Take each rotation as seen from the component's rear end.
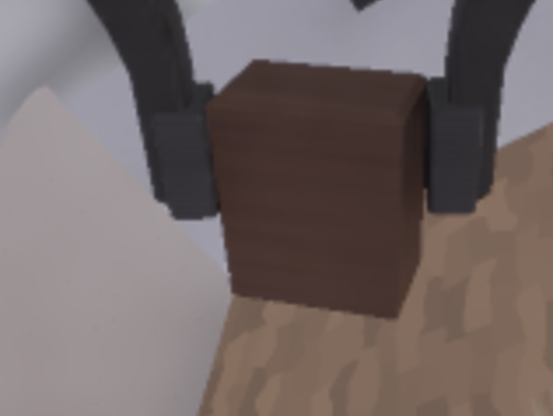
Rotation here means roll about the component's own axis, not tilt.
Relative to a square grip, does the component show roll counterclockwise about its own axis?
no
